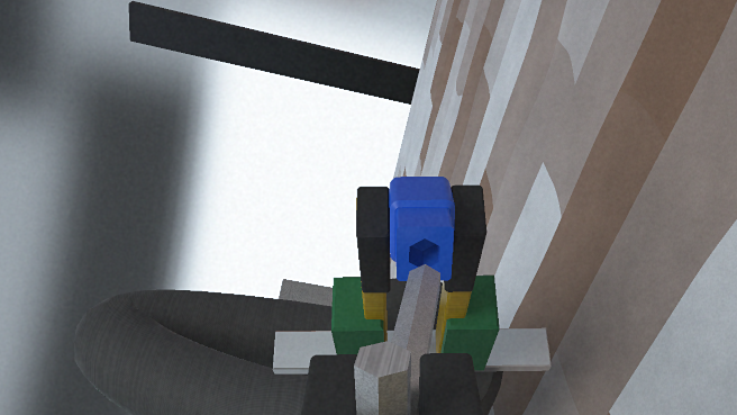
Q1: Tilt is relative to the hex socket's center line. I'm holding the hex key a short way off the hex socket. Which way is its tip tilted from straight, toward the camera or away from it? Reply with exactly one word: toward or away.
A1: away
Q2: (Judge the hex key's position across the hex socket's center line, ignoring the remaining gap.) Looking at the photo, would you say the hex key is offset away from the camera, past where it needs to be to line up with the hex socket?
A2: Yes
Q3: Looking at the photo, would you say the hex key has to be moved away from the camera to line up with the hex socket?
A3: No
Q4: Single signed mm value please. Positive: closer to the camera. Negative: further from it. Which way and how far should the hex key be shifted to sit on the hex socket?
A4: 2.0
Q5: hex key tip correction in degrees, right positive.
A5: -9
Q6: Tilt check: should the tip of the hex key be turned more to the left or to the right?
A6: left
